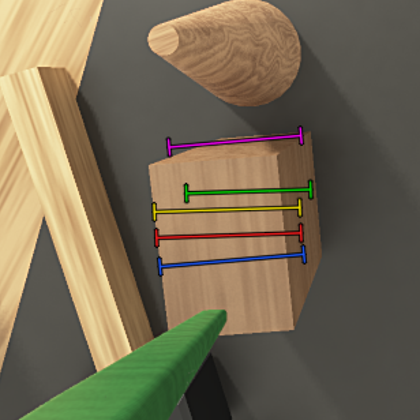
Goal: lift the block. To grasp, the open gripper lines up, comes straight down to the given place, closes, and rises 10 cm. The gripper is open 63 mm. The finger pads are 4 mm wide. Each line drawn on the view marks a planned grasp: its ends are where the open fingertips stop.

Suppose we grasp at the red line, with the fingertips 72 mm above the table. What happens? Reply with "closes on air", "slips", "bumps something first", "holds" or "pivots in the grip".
holds
